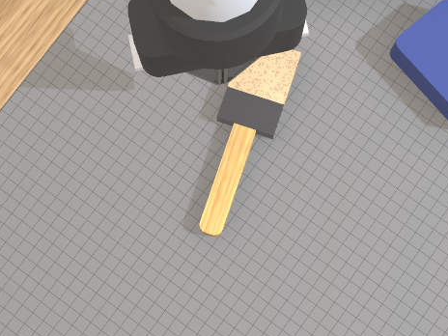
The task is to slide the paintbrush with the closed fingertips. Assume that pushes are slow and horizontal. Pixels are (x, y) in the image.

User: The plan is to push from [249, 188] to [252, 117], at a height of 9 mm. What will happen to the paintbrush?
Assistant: It slides along with almost no turn.
